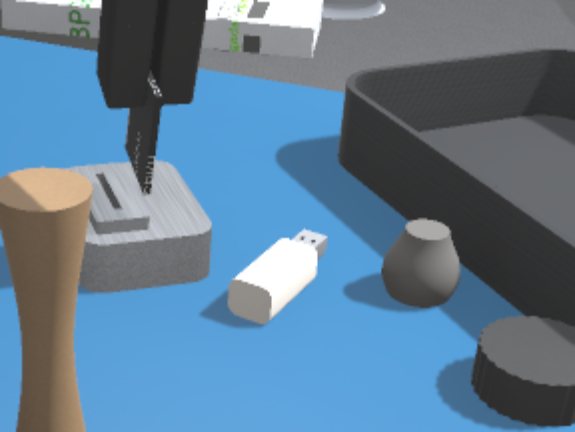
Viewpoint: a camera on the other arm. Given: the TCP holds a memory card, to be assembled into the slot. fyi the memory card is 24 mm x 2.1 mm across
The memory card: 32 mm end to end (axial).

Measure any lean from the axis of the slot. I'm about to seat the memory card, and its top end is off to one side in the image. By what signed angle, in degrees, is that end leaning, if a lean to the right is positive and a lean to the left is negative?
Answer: 5°

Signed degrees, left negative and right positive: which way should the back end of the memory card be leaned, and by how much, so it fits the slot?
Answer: -5°

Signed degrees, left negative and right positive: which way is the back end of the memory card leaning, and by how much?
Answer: +5°

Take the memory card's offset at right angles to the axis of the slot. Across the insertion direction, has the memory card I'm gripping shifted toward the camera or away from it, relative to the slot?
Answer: It has shifted toward the camera.

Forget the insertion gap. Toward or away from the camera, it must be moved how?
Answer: Away from the camera

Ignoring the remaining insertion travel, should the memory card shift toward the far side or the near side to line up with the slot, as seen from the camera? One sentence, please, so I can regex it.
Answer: It should shift toward the far side.

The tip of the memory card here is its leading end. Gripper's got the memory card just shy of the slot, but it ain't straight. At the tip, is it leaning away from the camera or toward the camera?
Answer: Away

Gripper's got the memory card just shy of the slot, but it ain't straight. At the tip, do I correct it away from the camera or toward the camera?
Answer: Toward

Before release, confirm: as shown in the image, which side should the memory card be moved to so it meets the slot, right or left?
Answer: Left

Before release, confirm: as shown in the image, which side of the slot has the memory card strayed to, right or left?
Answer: Right

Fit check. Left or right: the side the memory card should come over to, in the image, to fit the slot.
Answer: Left
